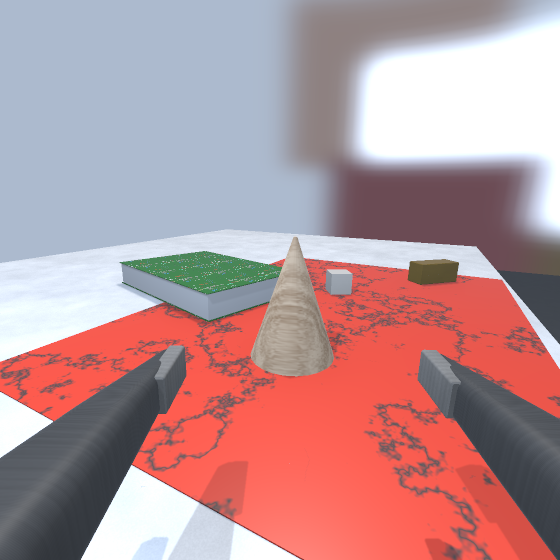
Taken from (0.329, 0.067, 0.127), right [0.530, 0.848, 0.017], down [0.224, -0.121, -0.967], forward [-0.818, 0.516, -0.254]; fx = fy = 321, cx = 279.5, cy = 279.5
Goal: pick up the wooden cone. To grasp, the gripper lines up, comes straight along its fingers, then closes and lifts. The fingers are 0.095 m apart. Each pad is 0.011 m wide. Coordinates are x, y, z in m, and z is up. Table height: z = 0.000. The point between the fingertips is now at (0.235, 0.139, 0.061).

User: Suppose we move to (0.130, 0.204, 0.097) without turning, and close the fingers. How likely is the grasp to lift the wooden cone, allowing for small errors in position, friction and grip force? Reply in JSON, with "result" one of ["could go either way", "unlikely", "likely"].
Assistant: {"result": "could go either way"}

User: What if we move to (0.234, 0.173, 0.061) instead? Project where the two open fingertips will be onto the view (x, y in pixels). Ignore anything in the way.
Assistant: (258, 341) and (462, 345)

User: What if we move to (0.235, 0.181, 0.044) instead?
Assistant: (273, 370) and (467, 374)

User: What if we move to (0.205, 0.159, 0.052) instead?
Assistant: (208, 342) and (389, 345)

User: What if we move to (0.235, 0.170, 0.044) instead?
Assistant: (253, 377) and (455, 380)
